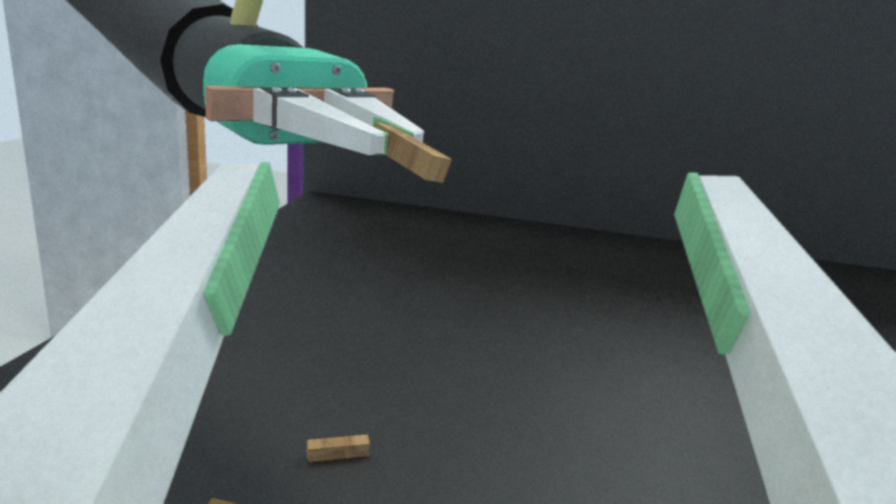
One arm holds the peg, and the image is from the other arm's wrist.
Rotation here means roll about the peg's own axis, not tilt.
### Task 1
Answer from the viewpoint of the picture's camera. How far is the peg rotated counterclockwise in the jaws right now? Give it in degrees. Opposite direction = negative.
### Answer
-13
